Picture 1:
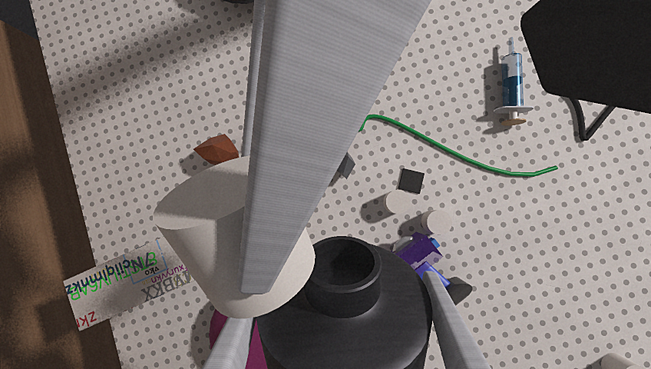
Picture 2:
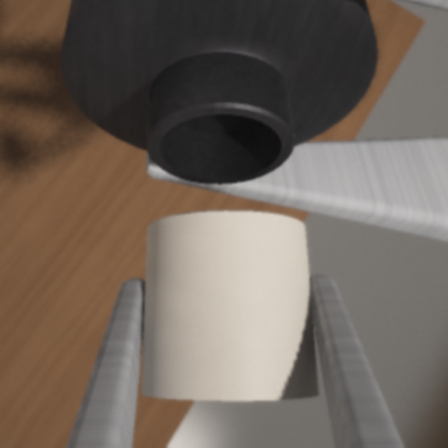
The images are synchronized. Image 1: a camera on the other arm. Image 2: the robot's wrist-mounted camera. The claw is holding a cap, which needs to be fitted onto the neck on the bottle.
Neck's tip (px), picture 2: (220, 150)
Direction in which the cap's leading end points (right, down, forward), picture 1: [0.26, 0.83, 0.49]
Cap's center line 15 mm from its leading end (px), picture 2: (227, 318)
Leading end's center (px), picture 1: (263, 269)
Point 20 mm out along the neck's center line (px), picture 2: (224, 282)
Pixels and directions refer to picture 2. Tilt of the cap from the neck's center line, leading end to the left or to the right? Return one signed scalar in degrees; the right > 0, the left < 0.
1
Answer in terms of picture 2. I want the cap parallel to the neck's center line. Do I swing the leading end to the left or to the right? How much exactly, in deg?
1° left
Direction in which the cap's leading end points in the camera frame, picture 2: [0.00, -0.91, 0.42]
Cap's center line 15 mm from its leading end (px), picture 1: (240, 225)
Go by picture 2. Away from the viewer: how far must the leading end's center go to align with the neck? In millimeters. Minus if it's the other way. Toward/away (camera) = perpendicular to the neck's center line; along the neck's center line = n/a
-21.0
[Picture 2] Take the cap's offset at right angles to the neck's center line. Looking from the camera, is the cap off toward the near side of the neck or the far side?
Far side
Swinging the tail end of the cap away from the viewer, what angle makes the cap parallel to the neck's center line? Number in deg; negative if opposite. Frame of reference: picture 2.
-13
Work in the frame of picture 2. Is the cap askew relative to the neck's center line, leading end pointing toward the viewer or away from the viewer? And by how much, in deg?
13° toward
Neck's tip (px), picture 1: (341, 259)
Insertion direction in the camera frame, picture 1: [0.05, 0.88, 0.46]
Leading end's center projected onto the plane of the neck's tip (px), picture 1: (265, 278)
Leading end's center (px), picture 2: (225, 228)
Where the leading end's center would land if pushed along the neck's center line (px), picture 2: (224, 212)
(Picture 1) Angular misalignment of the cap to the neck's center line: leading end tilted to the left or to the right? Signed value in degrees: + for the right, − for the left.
12
